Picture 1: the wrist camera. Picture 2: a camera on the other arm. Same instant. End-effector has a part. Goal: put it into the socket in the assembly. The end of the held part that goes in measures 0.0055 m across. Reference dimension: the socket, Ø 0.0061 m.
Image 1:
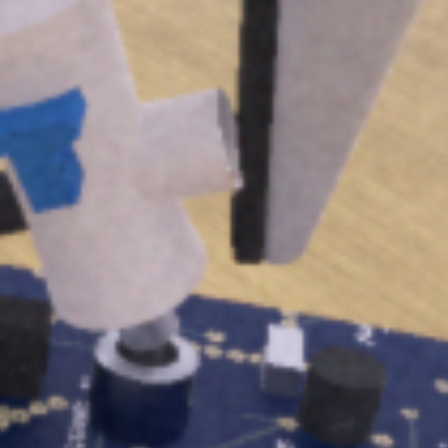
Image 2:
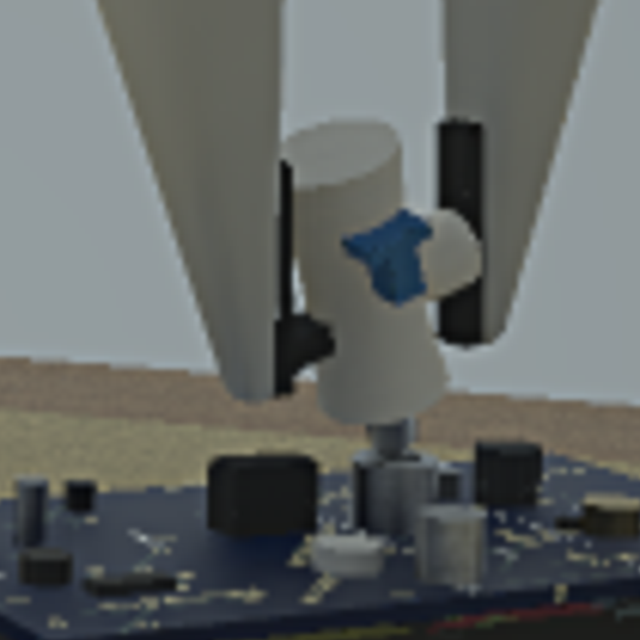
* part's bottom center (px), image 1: (150, 331)
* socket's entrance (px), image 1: (147, 350)
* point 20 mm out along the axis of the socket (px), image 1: (178, 152)
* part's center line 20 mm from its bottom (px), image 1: (80, 155)
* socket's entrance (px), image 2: (395, 456)
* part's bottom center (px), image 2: (394, 439)
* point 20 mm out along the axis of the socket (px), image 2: (403, 275)
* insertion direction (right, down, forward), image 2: [-0.01, 0.99, 0.17]
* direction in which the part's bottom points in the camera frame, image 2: [0.29, 0.83, 0.47]
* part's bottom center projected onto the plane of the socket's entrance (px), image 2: (393, 455)
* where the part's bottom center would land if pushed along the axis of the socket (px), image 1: (147, 348)
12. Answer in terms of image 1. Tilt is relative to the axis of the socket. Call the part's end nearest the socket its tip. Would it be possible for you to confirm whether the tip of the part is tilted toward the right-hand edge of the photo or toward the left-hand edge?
It is tilted toward the right-hand edge.
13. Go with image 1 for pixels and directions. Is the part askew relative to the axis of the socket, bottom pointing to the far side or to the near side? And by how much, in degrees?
11° to the far side
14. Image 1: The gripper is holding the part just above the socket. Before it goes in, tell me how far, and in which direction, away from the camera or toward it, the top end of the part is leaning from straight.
11 degrees, toward the camera
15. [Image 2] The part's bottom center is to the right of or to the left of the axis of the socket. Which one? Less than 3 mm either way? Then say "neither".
neither
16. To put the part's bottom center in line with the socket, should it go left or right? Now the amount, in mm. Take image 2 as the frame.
0.2 mm right
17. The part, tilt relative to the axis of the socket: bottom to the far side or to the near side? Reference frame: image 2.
far side
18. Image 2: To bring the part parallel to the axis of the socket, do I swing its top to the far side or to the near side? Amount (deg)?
23° to the far side
